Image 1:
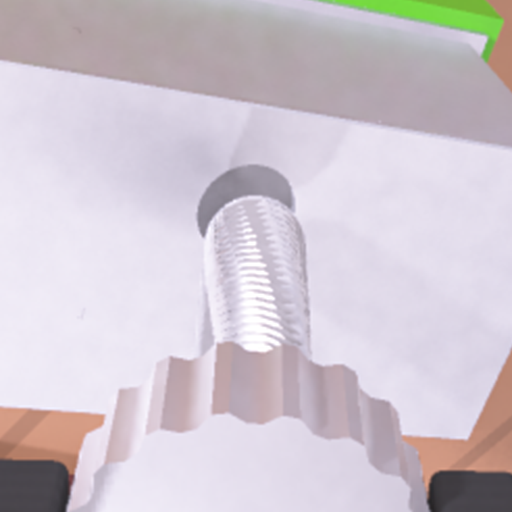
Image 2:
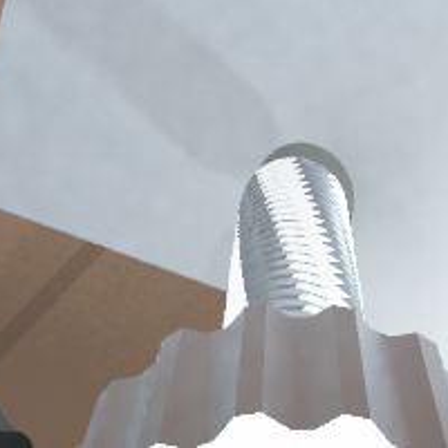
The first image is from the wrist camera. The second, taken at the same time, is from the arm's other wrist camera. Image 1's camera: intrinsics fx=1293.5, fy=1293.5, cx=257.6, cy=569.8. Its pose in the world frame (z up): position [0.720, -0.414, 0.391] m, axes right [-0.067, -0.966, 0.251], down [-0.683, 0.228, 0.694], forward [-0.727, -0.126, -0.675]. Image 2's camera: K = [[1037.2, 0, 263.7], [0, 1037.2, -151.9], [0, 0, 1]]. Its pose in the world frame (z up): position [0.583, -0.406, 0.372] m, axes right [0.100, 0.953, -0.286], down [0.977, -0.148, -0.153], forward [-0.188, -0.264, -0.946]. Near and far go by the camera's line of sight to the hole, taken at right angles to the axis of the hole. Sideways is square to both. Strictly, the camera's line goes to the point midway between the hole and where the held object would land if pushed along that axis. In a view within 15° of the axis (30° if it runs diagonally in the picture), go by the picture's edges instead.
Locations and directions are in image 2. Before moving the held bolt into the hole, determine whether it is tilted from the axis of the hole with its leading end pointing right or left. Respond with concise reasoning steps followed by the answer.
Leading end at (292, 208)
50 mm back along its center line: (295, 384)
If it were straight, that would be at (165, 293)
The difference has a component of 122.9 px right
At about 9.44 px/mm, that's 122.9 / 9.44 = 13.0 mm
Its back end leans asin(13.0 / 50) = 15° that way, so its leading end points left
So: left
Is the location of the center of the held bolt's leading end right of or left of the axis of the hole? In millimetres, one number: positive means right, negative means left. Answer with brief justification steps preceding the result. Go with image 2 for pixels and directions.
Leading end at (292, 208), hole at (302, 197)
Gap along the axis ≈ 9.3 mm
Pushed straight in, it lands at (308, 197)
Its miss has a component of 6.0 px right
Scale that way ≈ 6.2 px/mm
Offset = 6.0 / 6.2 = 1.0 mm
So: 1.0
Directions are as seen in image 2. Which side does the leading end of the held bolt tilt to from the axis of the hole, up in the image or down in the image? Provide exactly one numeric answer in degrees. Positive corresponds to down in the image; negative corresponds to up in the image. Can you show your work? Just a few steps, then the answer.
Leading end at (292, 208)
50 mm back along its center line: (295, 384)
If it were straight, that would be at (165, 293)
The difference has a component of 86.3 px down in the image
At about 10.52 px/mm, that's 86.3 / 10.52 = 8.2 mm
Its back end leans asin(8.2 / 50) = 9° that way, so its leading end points up in the image
So: -9
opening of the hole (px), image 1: (246, 211)
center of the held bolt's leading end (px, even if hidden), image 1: (255, 242)
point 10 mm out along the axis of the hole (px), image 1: (262, 244)
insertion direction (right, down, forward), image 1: [-0.25, -0.69, 0.67]
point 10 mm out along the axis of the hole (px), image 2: (285, 208)
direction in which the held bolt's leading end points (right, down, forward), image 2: [0.02, 0.00, 1.00]
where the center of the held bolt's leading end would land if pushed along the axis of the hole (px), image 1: (240, 212)
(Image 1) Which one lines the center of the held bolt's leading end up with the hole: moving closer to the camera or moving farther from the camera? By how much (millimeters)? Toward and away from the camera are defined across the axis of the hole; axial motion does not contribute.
farther, 0.4 mm
